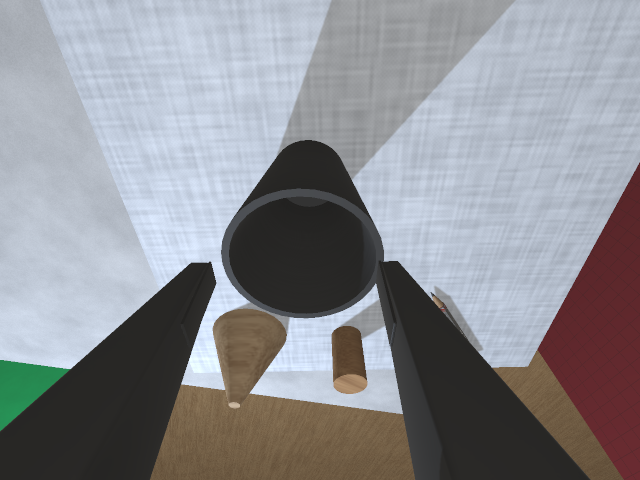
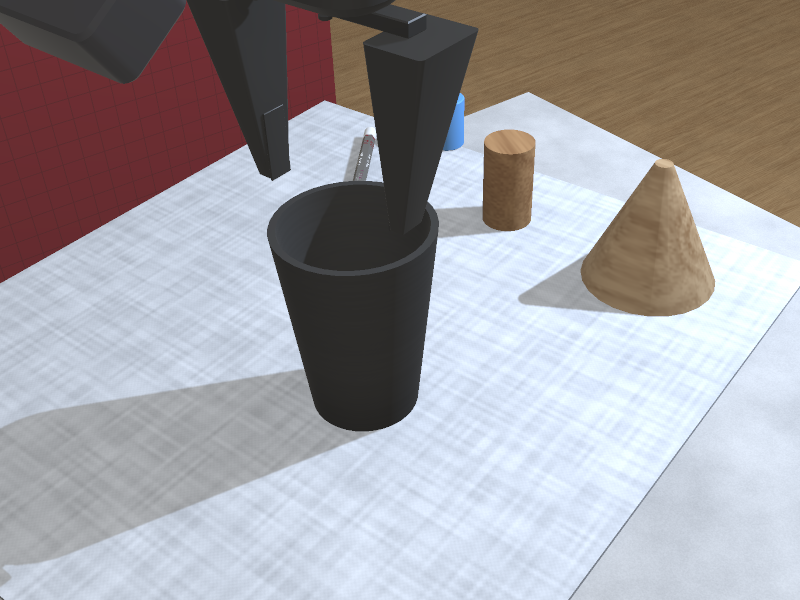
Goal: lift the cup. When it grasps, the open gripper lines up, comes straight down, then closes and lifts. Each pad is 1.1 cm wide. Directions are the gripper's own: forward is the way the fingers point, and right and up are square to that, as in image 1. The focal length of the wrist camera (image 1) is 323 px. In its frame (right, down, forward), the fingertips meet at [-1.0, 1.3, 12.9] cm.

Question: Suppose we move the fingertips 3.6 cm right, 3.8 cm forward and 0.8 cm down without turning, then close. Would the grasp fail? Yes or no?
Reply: No
